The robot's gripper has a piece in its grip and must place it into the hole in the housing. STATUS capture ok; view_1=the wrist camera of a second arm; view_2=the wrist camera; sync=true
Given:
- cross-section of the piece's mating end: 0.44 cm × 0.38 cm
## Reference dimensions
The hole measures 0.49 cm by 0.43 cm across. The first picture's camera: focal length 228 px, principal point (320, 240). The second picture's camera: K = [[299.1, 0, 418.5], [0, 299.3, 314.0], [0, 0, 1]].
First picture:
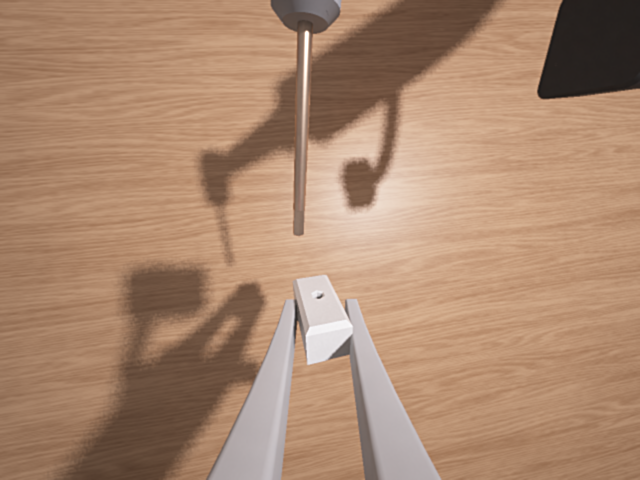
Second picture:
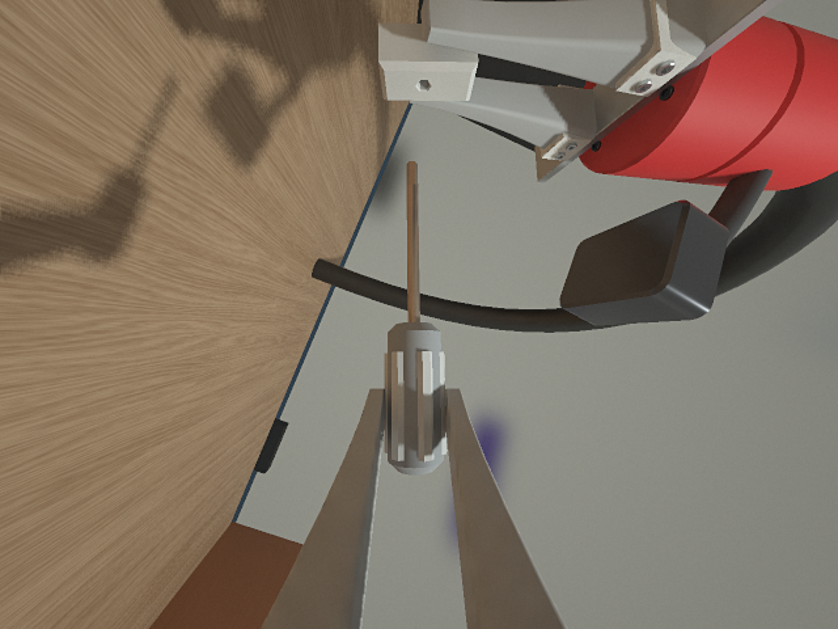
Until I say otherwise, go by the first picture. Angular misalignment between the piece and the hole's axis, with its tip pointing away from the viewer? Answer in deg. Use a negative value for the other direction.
0
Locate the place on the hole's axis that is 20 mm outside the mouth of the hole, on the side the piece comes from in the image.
(316, 252)
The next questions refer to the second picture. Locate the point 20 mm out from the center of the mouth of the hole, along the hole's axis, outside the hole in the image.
(423, 137)
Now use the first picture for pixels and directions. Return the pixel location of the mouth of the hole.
(318, 294)
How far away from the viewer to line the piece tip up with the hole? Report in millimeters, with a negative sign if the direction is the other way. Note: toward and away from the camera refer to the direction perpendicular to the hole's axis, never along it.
-3
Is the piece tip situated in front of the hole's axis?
no
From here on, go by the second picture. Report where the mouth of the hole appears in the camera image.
(423, 86)
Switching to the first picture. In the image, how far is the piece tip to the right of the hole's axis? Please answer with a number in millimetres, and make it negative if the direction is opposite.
-7
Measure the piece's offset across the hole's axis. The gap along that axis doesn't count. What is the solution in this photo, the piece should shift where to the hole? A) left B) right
B
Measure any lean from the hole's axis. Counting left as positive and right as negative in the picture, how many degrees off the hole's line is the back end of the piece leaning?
-5°
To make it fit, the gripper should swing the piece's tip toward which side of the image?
Right
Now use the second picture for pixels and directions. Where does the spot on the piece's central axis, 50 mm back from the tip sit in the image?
(413, 288)
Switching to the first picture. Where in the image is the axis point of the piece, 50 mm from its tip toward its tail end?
(303, 80)
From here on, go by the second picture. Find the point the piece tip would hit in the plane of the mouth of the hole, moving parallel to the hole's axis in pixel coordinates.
(412, 98)
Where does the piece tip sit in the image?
(412, 163)
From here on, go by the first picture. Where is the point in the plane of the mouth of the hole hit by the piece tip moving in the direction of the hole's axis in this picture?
(302, 291)
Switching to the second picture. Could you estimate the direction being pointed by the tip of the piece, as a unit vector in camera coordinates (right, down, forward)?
[-0.01, -0.99, 0.16]
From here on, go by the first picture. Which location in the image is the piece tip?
(298, 234)
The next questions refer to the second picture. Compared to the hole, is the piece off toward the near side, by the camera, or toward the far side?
Toward the far side, 6 mm.
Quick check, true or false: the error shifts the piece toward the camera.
False
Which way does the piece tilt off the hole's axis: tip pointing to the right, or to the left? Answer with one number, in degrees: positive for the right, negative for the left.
-1
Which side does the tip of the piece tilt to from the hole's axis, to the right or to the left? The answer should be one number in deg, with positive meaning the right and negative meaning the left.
-1
